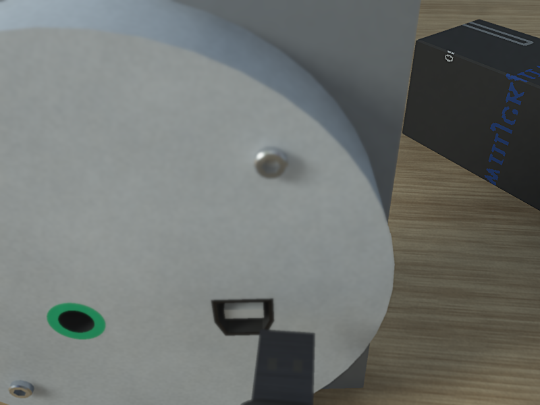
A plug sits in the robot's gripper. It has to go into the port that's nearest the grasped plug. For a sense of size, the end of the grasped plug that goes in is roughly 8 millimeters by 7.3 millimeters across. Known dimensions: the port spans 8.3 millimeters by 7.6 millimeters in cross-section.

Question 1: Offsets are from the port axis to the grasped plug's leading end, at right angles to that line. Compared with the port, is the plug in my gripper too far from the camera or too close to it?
It's too close to the camera.

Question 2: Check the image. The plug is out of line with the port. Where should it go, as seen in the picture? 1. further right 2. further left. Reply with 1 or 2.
2

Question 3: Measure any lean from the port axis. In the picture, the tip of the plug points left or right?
right

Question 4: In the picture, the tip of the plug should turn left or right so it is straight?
left

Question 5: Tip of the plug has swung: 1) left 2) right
2

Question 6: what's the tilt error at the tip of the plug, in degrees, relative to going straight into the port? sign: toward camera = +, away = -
+3°
